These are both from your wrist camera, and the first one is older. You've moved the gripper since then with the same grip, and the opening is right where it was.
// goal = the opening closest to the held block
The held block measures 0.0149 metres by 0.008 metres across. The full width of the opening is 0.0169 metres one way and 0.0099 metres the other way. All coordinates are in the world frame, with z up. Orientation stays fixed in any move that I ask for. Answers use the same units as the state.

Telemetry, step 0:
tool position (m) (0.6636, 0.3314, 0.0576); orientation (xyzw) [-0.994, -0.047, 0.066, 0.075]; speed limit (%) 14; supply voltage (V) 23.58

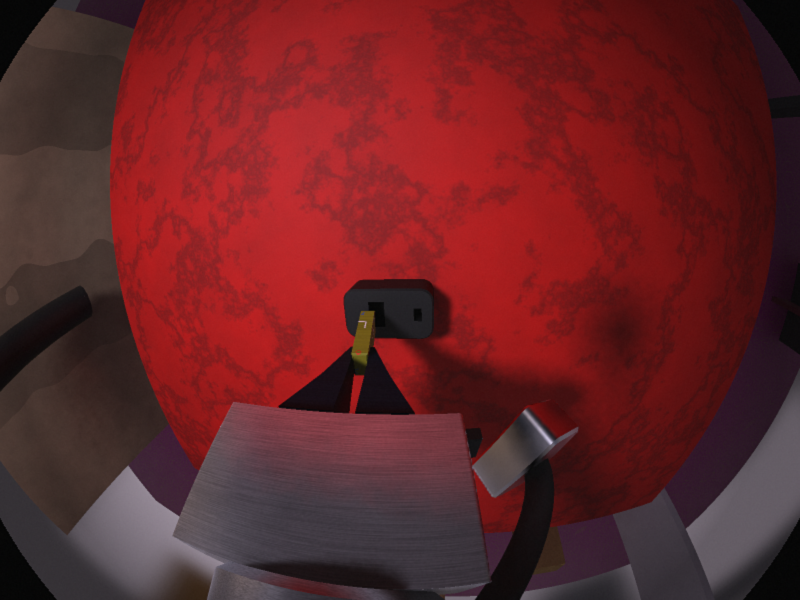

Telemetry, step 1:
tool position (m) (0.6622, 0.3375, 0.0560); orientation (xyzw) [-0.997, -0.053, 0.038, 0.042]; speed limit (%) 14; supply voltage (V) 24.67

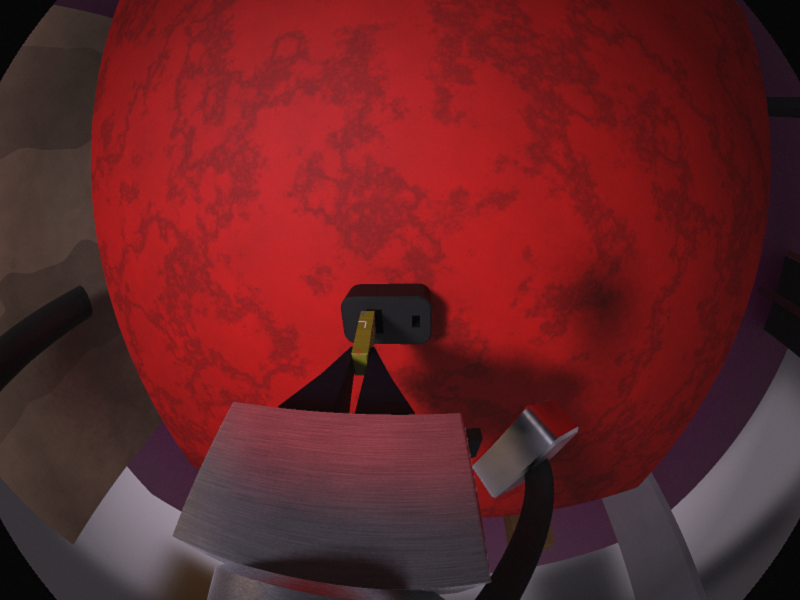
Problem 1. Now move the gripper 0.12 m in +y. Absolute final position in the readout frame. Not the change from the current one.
(0.6622, 0.4575, 0.0560)
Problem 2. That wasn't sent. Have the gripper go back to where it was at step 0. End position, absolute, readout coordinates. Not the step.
(0.6636, 0.3314, 0.0576)
